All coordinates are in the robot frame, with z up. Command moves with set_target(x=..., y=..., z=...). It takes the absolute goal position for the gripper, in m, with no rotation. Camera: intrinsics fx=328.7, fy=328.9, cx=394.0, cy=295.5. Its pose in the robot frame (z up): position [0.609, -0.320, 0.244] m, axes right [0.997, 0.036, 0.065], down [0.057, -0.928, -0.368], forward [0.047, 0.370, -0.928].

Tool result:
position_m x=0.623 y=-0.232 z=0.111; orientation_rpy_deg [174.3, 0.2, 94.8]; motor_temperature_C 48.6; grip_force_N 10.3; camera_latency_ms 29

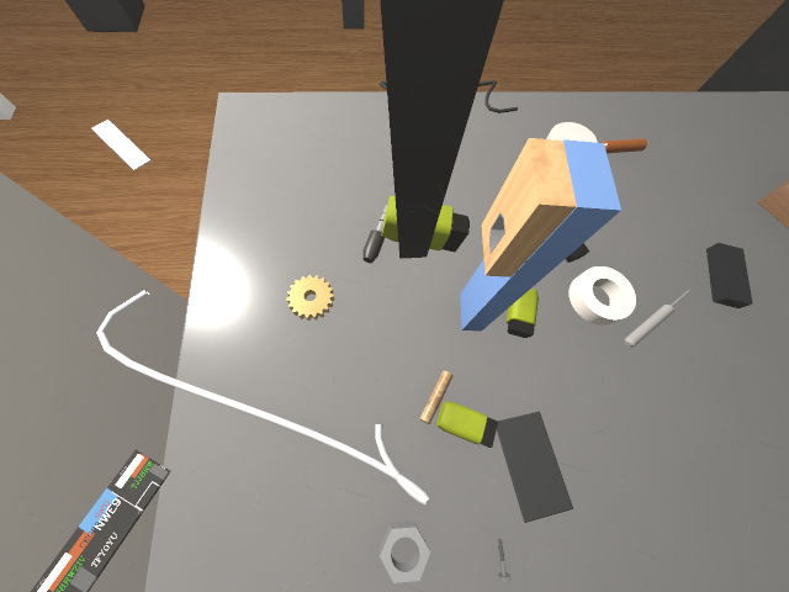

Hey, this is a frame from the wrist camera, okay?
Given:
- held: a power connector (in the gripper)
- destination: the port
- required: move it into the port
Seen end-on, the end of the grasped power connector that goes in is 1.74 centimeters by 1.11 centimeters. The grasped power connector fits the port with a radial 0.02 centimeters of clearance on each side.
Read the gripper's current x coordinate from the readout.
0.623 m
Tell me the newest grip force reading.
10.3 N
